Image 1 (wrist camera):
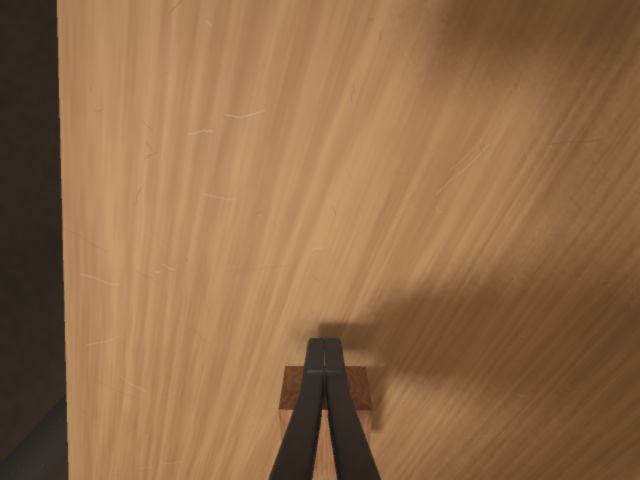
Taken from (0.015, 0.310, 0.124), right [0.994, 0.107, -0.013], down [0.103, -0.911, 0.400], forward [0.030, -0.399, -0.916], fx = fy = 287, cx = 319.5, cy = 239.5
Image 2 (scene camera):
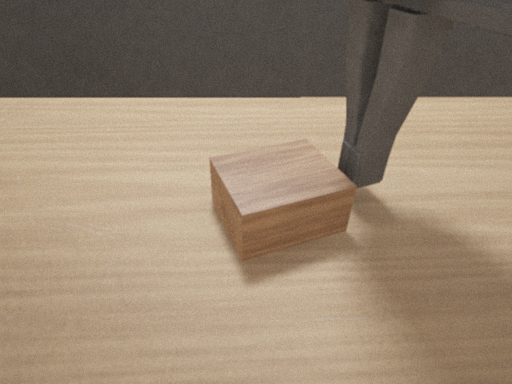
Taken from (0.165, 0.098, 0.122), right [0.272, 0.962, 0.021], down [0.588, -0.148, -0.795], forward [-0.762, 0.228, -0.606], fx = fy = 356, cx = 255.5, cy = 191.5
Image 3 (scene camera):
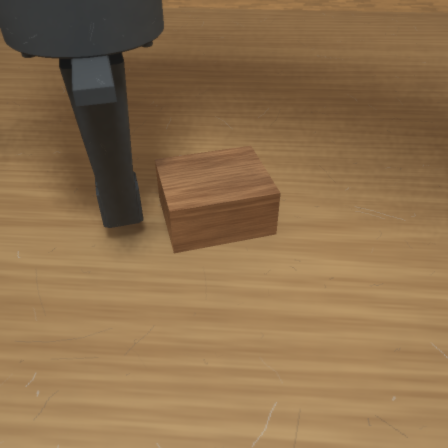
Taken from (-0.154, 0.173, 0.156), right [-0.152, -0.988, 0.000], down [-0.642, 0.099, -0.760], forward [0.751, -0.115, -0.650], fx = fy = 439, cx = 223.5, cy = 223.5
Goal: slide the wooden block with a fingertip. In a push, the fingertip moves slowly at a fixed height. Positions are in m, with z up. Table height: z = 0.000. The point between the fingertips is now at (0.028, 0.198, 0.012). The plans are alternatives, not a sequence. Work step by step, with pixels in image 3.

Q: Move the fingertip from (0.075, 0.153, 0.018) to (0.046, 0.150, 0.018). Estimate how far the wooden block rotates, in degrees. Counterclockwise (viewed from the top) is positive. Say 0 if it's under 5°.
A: Center of mass: (214, 196)
Path: (198, 149) to (210, 176)
Looking along the push, its line passes 0.001 m left of the center of mass.
That leaves almost no lever to turn it.
Answer: 0

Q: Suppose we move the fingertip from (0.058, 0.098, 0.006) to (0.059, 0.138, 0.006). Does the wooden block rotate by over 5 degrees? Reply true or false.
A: Center of mass: (214, 196)
Path: (292, 174) to (227, 179)
Looking along the push, its line passes 0.026 m right of the center of mass.
Pushing on the right turns it counterclockwise.
Answer: true

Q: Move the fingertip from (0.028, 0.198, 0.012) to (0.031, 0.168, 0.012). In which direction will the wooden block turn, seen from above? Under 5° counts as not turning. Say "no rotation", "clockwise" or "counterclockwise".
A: Center of mass: (214, 196)
Path: (122, 215) to (179, 205)
The line of the push goes through the center of mass.
That leaves almost no lever to turn it.
Answer: no rotation

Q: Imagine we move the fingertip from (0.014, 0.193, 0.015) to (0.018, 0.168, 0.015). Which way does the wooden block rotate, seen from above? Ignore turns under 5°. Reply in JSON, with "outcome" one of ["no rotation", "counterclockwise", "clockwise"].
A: Center of mass: (214, 196)
Path: (130, 226) to (180, 216)
Looking along the push, its line passes 0.012 m right of the center of mass.
Pushing on the right turns it counterclockwise.
Answer: {"outcome": "counterclockwise"}

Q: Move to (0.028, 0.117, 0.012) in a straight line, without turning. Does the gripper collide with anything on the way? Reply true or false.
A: Path of the gripper's tip: (122, 215) to (274, 200)
Height above the table: 0.012 m to 0.012 m
After 0.012 m, a finger hits the wooden block at (162, 186).
Answer: true
